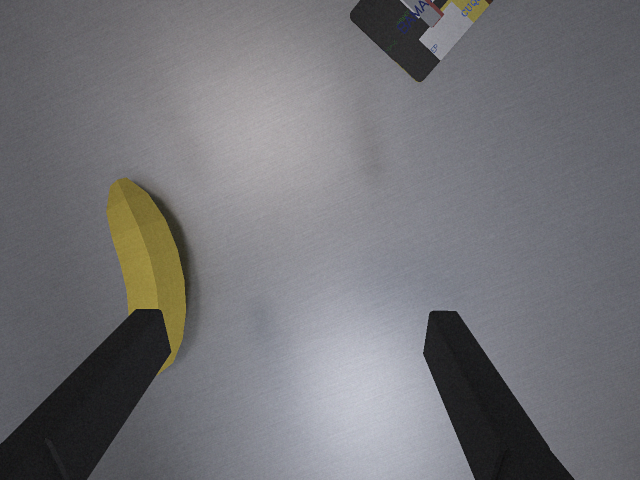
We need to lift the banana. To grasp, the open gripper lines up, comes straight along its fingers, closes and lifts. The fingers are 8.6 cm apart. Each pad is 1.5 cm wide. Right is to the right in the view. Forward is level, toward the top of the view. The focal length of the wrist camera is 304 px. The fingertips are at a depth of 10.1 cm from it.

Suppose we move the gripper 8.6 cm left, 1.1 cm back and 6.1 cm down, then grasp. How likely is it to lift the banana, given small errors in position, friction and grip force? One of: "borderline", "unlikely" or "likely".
borderline
